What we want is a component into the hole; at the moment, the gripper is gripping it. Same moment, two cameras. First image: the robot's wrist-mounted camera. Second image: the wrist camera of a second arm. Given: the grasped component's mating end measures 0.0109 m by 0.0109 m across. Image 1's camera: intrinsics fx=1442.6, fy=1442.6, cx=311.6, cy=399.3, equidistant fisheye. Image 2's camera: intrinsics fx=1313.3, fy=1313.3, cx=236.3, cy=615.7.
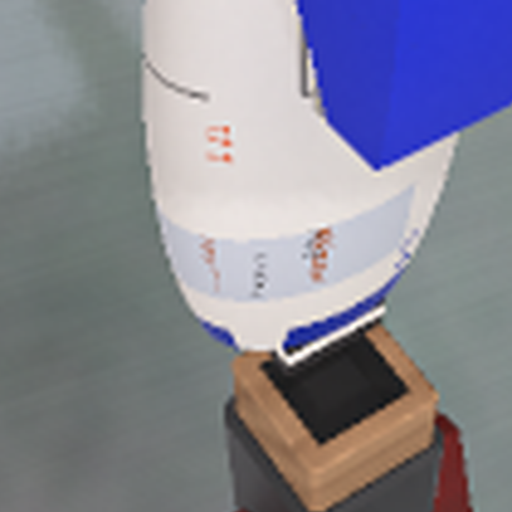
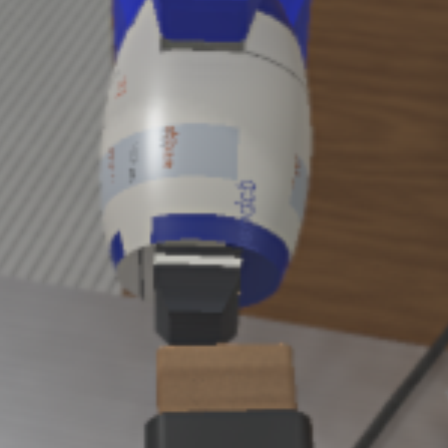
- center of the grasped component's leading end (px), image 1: (301, 334)
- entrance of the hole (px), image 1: (334, 378)
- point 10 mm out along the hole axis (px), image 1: (335, 328)
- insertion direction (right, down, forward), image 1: [0.00, 0.47, 0.88]
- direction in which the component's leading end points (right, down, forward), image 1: [-0.04, 0.54, 0.84]
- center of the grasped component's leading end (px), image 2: (195, 329)
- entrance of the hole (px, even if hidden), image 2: (223, 385)
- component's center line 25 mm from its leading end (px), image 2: (203, 190)
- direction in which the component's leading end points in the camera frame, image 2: [-0.03, 0.87, -0.50]
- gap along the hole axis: 10 mm
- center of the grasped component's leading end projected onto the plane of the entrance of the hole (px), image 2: (197, 392)
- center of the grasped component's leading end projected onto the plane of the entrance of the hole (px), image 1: (302, 383)
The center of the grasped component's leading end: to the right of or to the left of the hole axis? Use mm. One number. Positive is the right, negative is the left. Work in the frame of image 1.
-3
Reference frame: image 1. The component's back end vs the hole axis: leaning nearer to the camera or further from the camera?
further
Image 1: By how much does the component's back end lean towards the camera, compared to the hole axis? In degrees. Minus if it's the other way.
-4
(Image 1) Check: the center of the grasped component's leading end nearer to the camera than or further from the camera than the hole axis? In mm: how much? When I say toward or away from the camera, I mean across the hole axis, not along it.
1 mm nearer
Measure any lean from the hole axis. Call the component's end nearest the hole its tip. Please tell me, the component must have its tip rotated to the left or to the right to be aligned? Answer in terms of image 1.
To the right.
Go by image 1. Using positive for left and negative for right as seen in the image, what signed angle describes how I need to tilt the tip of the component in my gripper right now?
-2°
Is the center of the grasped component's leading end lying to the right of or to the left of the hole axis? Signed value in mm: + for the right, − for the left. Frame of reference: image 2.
-3
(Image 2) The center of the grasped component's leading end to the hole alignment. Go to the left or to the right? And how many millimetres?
3 mm right
